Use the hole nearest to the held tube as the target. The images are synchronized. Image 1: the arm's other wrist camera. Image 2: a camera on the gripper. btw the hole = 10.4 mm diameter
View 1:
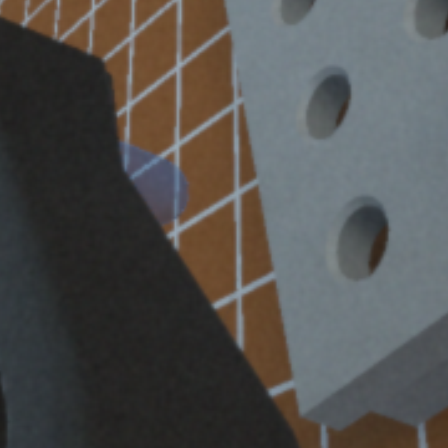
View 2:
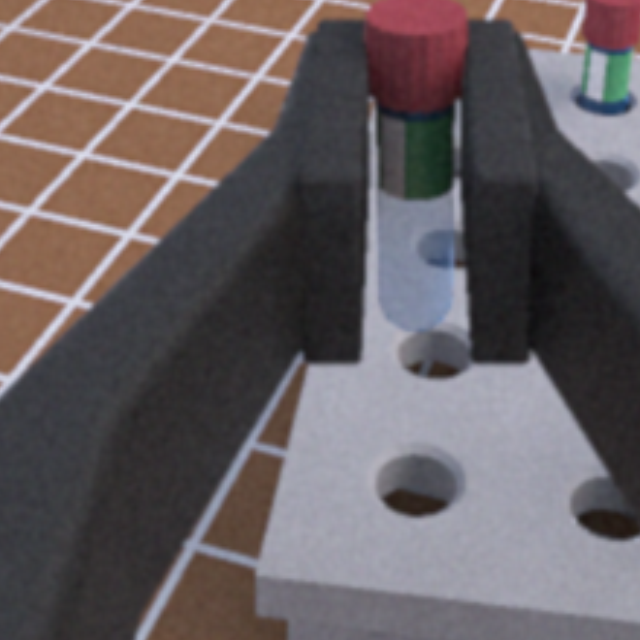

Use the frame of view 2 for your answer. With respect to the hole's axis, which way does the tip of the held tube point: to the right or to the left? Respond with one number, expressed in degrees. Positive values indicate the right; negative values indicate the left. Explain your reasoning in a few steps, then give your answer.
Tip at (415, 324)
30 mm back along its center line: (416, 88)
If it were straight, that would be at (428, 96)
The difference has a component of 13.5 px to the left
At about 9.55 px/mm, that's 13.5 / 9.55 = 1.4 mm
Its tail end leans asin(1.4 / 30) = 3° that way, so its tip points to the right
Final answer: 3
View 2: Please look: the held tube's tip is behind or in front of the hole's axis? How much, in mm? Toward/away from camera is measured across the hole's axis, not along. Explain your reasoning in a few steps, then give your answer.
View 2: tip at (415, 324), hole at (416, 479)
View 1: tip at (182, 202), hole at (356, 240)
Let g be the gap along the axis, d the offset away from view 2's camera, and s the offset to the right in view 2
s ≈ -1.3 mm
In view 2 it looks 16.5 mm out along the axis: 0.7 g + 0.71 d = 16.5
In view 1 it looks 3.7 mm across the axis (down is positive): -0.65 d - 0.76 s = 3.7
Solving: g = 27.8 mm, d = -4.2 mm
Final answer: 4.2 mm in front
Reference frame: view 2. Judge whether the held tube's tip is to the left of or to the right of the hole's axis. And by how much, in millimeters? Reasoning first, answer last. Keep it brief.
Tip at (415, 324), hole at (416, 479)
Gap along the axis ≈ 27.8 mm
Pushed straight in, it lands at (404, 504)
Its miss has a component of 10.2 px to the left
Scale that way ≈ 8.13 px/mm
Offset = 10.2 / 8.13 = 1.3 mm
Final answer: 1.3 mm left
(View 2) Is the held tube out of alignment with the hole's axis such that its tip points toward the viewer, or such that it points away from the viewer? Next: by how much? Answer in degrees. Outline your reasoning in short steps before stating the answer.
If it were straight, the held tube would be seen about 50° from end-on
It's seen about 53° from end-on
Its tail end leans 53 - 50 = 3° away from the viewer, so its tip points toward the viewer
Final answer: 3° toward
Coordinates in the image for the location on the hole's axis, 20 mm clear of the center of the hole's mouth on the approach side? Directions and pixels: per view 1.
(234, 190)
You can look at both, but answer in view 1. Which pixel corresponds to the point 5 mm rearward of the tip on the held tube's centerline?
(148, 188)
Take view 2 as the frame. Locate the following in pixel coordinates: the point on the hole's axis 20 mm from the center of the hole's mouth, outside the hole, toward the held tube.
(424, 353)
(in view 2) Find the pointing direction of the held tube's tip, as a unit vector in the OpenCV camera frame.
[0.00, 0.92, 0.39]
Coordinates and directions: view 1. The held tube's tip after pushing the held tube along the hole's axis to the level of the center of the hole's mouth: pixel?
(358, 271)
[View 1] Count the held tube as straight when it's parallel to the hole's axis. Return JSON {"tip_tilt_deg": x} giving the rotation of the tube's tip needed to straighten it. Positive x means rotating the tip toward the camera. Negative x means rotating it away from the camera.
{"tip_tilt_deg": -4}
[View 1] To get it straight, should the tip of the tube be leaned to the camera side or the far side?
Lean it 4° to the far side.
